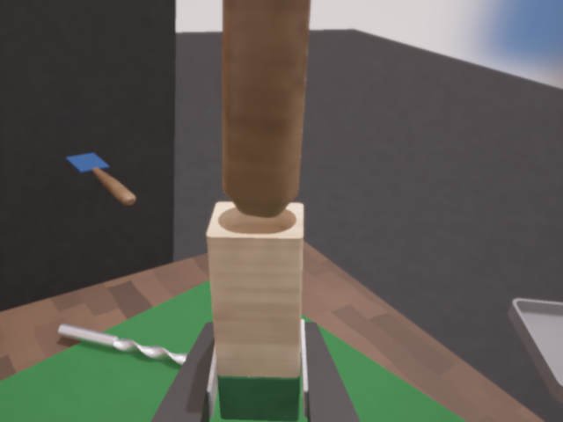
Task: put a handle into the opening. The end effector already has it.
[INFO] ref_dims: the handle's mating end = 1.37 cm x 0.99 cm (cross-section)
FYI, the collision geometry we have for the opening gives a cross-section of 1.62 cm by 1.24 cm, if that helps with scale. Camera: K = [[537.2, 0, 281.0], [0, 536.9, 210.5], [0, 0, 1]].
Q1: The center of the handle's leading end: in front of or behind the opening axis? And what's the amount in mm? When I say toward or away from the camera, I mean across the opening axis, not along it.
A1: 9 mm in front
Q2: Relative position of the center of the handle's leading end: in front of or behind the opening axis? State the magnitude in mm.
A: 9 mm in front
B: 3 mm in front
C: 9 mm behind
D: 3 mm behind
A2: A
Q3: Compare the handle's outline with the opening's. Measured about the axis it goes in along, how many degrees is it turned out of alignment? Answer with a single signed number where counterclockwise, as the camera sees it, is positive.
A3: -11.8 degrees
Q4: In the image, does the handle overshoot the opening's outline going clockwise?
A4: Yes.
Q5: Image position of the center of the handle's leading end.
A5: [259, 209]
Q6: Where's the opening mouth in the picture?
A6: [257, 219]
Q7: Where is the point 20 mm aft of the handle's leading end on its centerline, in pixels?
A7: [263, 102]
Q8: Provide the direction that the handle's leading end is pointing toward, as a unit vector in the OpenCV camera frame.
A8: [-0.05, 0.89, 0.46]
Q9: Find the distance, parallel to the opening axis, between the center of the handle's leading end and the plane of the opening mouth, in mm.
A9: 7 mm
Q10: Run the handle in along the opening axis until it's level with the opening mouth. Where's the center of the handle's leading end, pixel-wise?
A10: [260, 242]
